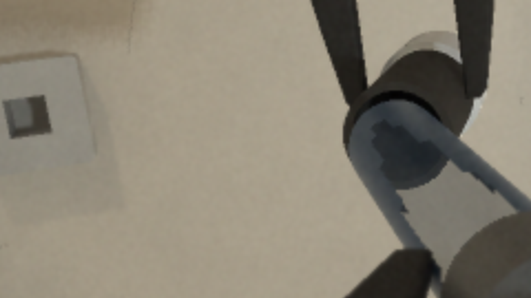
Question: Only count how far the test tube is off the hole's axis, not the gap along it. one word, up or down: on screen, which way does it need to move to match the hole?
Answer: down
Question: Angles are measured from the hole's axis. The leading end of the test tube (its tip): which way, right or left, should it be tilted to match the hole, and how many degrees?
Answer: Right, 20°
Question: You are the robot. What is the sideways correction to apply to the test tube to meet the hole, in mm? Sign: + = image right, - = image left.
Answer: -1.8 mm
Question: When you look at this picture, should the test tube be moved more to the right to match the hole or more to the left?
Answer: left
